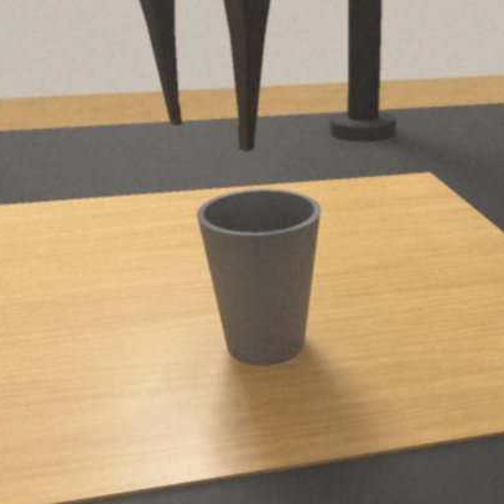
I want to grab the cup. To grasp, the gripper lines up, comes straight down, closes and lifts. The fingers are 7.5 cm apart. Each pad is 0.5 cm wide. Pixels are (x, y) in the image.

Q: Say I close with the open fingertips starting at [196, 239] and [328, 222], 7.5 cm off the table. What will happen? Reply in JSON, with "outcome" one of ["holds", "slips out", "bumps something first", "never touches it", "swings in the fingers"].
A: {"outcome": "holds"}
